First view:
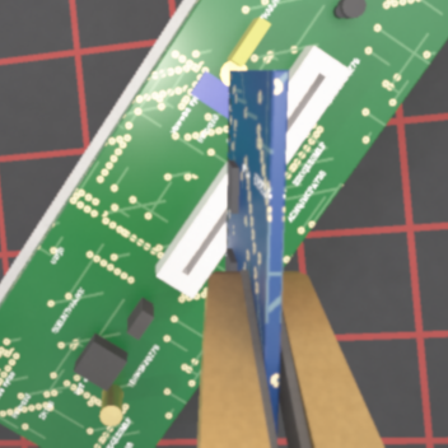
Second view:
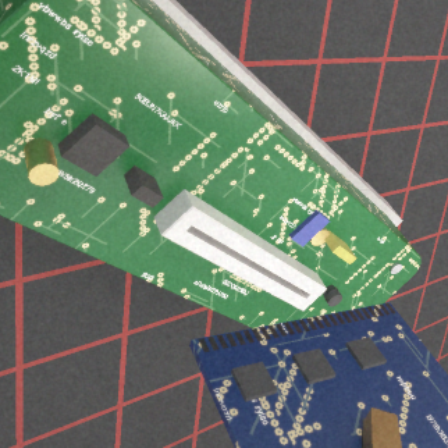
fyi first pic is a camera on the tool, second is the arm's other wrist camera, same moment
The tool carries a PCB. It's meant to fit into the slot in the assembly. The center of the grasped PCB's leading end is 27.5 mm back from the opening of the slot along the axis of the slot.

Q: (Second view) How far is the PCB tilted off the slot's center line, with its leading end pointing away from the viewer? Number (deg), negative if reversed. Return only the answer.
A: +1

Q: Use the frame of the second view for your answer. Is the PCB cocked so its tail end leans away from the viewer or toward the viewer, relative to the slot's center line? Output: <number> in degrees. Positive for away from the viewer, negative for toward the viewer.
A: -1

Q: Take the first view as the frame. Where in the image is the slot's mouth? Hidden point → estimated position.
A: [252, 176]

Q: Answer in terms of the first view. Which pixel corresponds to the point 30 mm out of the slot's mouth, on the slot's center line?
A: [286, 213]

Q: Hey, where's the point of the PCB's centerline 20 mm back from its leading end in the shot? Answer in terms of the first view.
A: [245, 260]

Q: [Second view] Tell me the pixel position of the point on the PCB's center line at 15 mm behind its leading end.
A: [333, 371]

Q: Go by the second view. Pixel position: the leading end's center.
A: [301, 320]

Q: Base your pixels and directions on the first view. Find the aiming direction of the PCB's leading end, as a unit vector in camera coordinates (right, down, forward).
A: [0.05, -0.12, 0.99]

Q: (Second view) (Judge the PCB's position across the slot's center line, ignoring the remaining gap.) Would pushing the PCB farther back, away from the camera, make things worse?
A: No

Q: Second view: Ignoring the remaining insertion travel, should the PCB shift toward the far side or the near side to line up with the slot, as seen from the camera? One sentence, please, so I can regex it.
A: It should shift toward the far side.

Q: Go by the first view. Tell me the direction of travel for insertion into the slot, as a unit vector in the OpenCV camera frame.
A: [0.00, -0.15, 0.99]

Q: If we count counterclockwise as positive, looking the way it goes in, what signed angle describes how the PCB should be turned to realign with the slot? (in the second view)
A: -33°

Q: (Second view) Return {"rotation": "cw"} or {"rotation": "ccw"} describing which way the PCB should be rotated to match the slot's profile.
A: {"rotation": "cw"}

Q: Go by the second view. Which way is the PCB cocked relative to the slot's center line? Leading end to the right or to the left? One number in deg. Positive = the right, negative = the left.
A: -3

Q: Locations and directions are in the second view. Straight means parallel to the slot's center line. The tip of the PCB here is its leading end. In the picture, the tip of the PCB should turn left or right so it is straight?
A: right

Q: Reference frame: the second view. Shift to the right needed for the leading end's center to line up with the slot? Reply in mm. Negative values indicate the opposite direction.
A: -3

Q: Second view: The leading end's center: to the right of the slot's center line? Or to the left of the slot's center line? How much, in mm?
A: 3 mm right

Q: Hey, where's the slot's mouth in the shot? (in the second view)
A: [255, 266]

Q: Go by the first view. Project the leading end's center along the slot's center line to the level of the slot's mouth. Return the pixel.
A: [211, 188]

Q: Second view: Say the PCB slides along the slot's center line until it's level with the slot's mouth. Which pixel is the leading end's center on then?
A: [257, 241]

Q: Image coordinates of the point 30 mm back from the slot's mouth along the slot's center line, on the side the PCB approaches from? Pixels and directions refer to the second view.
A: [302, 354]

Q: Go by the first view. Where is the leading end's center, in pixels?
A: [230, 223]

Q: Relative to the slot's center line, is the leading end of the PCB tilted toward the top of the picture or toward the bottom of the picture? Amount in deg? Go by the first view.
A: 1 degree down
